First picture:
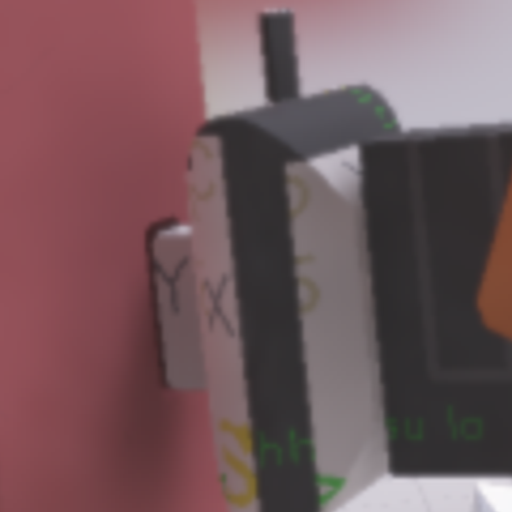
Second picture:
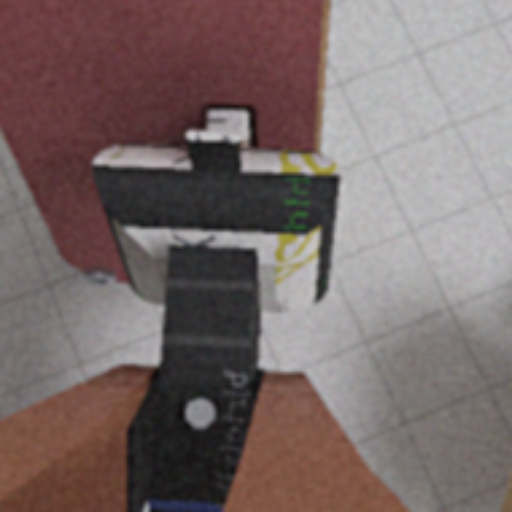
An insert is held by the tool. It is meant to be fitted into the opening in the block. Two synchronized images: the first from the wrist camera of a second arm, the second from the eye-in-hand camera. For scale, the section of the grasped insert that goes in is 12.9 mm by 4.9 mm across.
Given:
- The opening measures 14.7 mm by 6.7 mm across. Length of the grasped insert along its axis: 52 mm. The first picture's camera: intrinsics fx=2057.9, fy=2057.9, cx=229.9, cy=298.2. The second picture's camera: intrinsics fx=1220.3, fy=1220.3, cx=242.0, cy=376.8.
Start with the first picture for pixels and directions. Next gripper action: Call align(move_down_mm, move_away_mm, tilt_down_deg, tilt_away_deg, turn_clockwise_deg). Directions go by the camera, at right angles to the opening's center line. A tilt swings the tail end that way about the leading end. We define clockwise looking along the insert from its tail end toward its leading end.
align(0.0, 0.1, 0, 0, 0)
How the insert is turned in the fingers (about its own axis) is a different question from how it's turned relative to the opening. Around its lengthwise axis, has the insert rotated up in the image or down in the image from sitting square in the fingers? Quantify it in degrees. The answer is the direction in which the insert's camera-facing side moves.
0.0°
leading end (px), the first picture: [172, 308]
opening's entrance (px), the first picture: [171, 308]
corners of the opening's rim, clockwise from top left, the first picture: [142, 225], [180, 213], [199, 386], [163, 404]
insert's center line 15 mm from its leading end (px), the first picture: [341, 302]
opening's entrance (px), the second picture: [230, 133]
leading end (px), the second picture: [229, 134]
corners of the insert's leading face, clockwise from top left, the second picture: [207, 109], [247, 111], [249, 157], [213, 156]
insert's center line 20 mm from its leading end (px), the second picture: [219, 289]
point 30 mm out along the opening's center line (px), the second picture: [214, 370]
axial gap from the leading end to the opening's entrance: 0.2 mm
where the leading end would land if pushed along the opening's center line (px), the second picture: [229, 133]
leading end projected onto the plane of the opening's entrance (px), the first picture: [171, 308]
